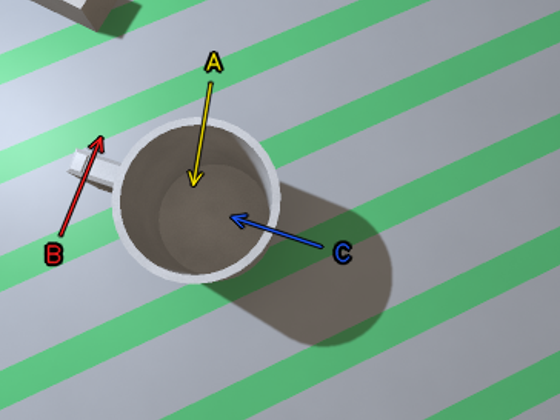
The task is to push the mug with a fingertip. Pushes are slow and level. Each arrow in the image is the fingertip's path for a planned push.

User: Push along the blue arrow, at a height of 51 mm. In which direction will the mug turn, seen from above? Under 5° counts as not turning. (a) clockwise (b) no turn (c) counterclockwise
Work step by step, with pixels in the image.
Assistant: The push goes from [321, 246] to [232, 217].
In the image, it goes mostly left.
The center of mass is at [197, 207]. Projected to the push's height, it's at [192, 202].
The push's line passes through the center of mass.
Pushing left, through the center of mass, slides it with almost no turn.
Answer: b
